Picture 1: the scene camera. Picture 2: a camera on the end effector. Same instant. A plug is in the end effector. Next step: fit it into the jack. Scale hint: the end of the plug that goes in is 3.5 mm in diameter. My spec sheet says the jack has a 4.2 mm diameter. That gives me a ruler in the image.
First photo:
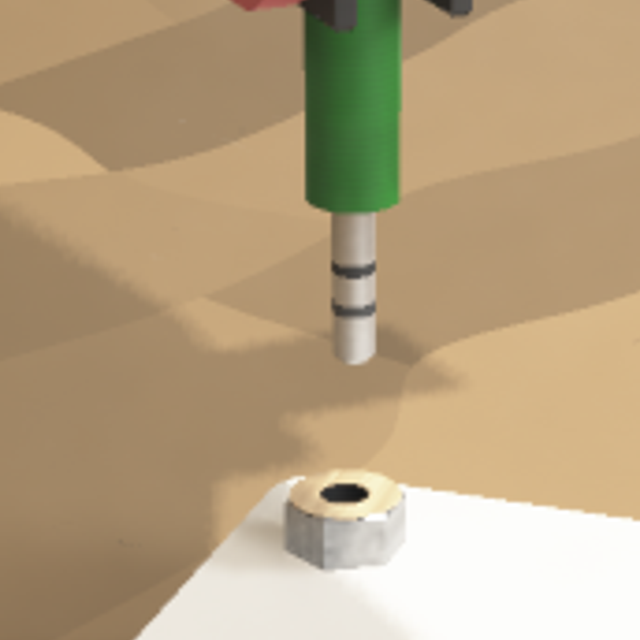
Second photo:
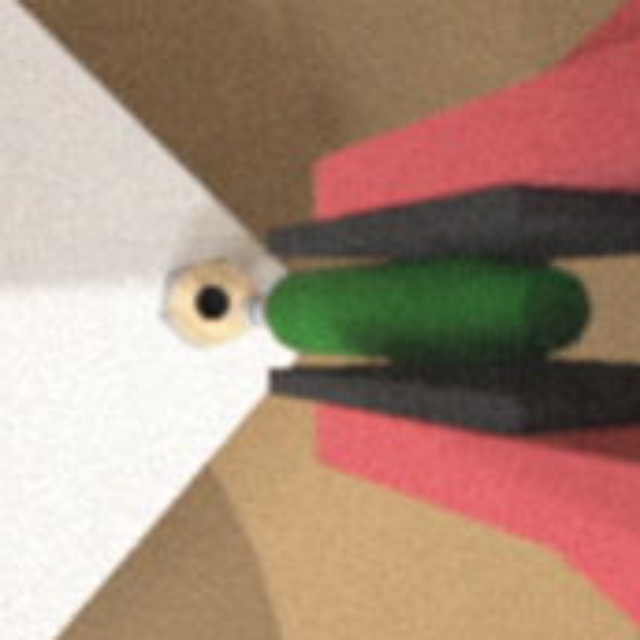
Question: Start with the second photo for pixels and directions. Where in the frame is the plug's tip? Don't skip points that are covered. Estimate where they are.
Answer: [252, 311]
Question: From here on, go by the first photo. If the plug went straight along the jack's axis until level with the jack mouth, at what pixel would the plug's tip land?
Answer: [354, 490]
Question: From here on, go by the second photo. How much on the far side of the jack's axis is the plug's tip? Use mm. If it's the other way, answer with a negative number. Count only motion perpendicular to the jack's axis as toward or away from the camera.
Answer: 0.3
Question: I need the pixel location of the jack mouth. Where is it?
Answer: [212, 303]
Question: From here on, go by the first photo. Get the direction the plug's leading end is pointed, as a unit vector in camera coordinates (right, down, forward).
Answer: [0.01, 0.94, 0.34]
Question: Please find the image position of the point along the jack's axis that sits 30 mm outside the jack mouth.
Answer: [343, 152]
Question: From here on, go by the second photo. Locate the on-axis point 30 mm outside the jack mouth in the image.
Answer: [320, 300]
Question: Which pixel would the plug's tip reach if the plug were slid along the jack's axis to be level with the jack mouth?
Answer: [215, 312]
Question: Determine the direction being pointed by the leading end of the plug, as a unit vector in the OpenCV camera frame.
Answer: [-0.50, 0.03, 0.86]
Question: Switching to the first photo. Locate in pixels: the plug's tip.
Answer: [353, 358]
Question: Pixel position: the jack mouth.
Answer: [345, 494]
